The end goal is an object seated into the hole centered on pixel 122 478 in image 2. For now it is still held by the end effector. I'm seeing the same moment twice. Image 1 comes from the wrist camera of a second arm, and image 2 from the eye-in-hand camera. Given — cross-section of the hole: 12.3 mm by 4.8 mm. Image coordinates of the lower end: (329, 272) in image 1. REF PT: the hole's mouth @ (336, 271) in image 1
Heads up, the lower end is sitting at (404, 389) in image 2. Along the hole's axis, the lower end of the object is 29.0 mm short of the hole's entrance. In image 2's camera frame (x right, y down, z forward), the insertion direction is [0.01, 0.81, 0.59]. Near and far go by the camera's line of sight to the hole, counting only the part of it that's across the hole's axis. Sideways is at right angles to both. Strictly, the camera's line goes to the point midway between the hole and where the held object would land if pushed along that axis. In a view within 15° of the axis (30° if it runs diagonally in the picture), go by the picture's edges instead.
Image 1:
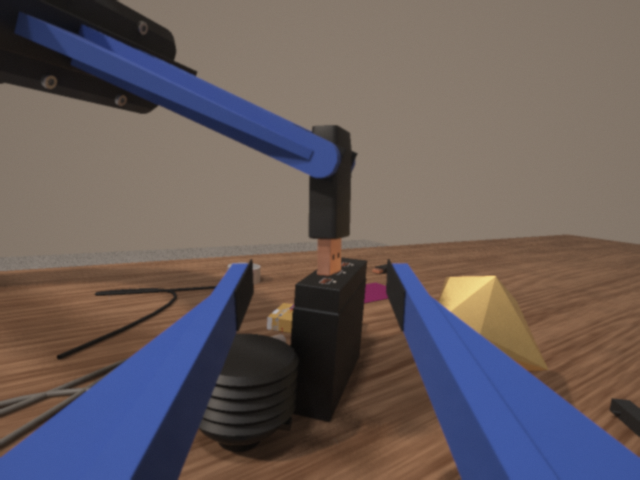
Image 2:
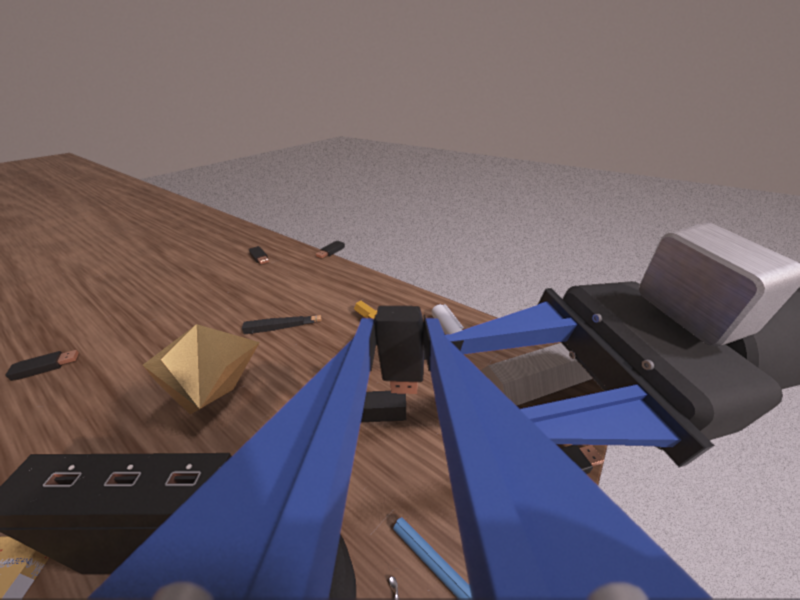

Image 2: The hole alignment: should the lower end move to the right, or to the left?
Left
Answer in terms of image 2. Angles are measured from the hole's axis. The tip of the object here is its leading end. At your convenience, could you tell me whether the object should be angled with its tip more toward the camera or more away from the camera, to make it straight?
Toward
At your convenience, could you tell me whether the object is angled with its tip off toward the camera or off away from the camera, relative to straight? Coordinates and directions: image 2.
Away
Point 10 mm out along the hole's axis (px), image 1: (337, 257)
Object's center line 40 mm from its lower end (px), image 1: (331, 153)
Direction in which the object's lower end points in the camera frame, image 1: [-0.02, 1.00, 0.09]
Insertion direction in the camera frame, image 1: [-0.07, 0.99, 0.15]
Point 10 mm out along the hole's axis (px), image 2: (110, 467)
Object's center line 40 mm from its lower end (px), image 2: (399, 328)
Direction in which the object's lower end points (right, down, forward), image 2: [0.06, 0.76, 0.64]
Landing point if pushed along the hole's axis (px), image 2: (404, 426)
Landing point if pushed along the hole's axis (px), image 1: (323, 353)
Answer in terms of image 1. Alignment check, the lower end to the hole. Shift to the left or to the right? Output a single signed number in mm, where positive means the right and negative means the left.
+3.2
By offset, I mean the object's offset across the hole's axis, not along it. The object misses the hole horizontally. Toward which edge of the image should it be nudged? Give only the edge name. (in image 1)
right
